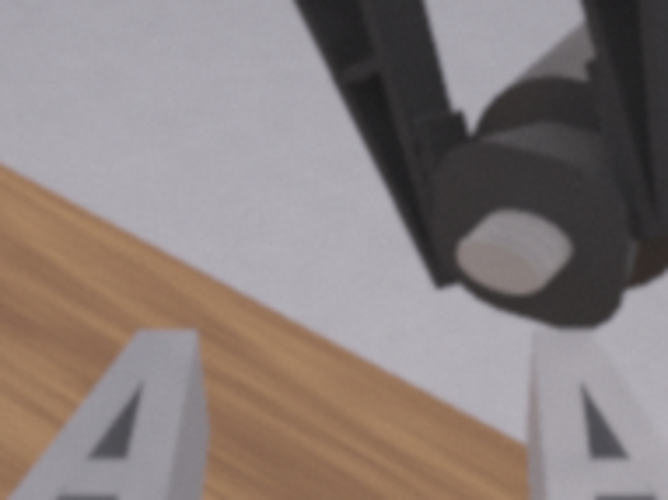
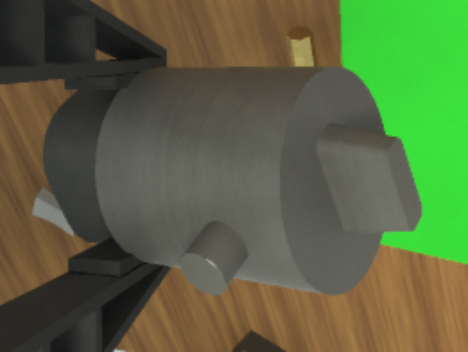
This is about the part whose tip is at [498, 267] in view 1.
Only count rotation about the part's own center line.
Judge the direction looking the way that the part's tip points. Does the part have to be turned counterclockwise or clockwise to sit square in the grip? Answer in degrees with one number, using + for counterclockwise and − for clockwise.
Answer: -30
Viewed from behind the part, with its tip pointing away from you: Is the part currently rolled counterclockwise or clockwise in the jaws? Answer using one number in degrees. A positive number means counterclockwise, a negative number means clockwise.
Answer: +30
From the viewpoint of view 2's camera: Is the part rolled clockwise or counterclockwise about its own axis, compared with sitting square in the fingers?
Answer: Counterclockwise
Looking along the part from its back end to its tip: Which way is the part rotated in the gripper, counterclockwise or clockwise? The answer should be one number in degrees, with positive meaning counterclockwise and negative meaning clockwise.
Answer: +30
